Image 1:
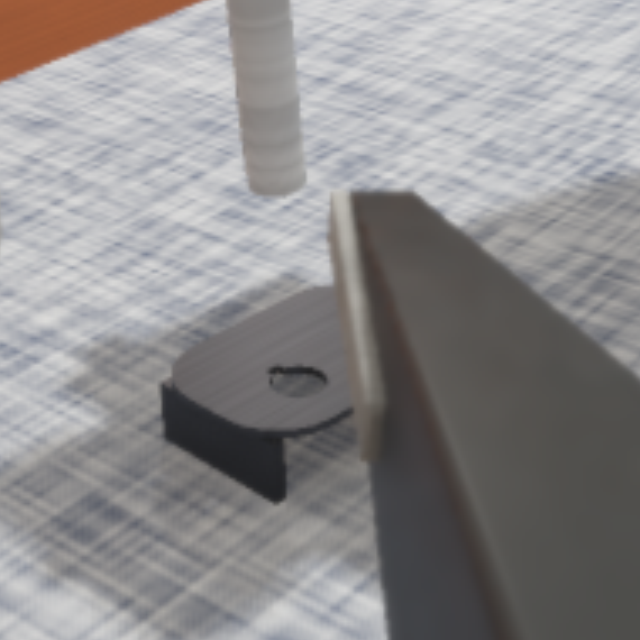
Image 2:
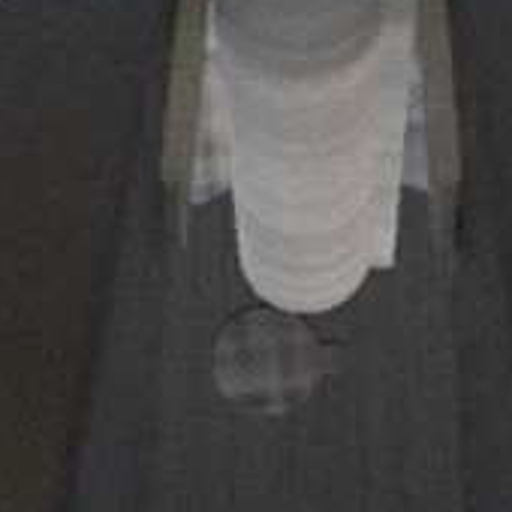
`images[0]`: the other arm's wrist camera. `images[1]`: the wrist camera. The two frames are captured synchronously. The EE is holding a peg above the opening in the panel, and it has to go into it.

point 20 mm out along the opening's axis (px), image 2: [263, 318]

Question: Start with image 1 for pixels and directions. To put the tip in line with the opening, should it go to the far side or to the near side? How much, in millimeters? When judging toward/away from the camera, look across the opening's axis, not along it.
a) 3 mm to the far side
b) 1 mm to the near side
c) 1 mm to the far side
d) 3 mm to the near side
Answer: d

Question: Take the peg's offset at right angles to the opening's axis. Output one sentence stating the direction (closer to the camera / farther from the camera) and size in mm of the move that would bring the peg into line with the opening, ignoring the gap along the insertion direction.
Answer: Move it 3 mm closer to the camera.

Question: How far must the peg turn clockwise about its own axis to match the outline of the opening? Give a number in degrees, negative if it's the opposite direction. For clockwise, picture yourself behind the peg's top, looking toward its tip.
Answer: -2
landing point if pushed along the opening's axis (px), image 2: [305, 352]

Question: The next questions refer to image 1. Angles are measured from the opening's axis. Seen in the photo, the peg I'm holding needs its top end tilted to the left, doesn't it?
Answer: No

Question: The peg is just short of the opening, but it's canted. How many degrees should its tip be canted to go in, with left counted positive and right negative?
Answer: +4°
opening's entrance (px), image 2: [266, 358]
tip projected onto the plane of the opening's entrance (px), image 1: [282, 375]
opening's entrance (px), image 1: [298, 381]

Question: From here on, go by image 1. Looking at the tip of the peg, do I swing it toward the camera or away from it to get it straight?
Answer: Toward
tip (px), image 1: [277, 184]
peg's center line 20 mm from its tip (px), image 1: [268, 93]
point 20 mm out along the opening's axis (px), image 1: [297, 299]
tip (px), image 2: [305, 250]
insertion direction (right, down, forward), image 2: [-0.01, 0.37, 0.93]
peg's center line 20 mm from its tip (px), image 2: [303, 165]

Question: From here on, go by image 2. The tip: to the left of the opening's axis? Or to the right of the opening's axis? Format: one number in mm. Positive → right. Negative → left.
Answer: 4

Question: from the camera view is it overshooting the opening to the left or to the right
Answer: to the right
